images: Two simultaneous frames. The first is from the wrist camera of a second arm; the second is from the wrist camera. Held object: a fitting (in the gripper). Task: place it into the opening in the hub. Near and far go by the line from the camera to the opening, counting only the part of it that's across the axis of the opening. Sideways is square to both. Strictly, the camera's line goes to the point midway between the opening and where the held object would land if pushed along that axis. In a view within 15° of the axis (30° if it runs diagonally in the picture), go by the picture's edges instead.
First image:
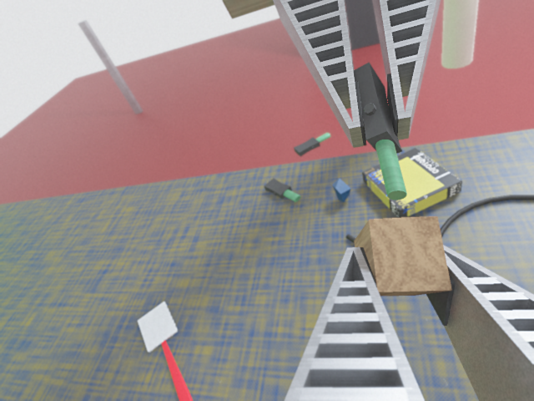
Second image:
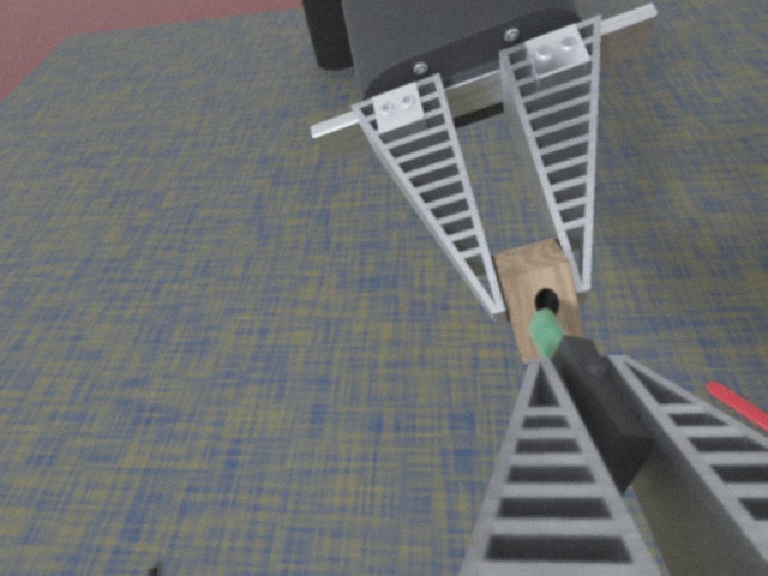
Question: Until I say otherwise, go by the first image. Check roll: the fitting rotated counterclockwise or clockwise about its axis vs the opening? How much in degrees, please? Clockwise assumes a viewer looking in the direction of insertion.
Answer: clockwise, 31.1 degrees
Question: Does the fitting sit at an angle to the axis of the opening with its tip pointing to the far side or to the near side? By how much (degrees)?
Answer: near side, 3.6 degrees
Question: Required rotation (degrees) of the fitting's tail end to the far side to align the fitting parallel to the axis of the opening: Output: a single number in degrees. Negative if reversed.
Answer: -3.6
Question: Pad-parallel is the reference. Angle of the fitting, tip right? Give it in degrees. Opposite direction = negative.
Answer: 4.2
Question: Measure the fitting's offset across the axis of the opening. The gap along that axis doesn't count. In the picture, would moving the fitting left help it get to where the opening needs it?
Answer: Yes
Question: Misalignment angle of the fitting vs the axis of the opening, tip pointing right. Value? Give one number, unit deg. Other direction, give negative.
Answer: 4.4
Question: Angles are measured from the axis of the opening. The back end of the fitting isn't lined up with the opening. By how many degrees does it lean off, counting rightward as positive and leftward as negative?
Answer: -4.4°
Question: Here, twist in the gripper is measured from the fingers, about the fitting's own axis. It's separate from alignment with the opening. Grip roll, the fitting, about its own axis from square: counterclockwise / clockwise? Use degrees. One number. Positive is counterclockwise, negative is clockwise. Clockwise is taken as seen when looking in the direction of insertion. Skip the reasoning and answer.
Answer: -17.8
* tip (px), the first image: [397, 195]
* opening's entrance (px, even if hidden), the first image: [389, 227]
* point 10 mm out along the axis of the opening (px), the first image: [385, 198]
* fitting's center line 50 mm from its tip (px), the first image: [368, 81]
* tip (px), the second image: [540, 322]
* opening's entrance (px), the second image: [547, 303]
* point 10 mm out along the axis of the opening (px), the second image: [555, 319]
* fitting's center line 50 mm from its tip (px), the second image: [617, 465]
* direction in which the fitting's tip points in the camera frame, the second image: [0.01, -0.47, 0.88]
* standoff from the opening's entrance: 11 mm
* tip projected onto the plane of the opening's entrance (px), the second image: [533, 305]
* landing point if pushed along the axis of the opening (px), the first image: [402, 226]
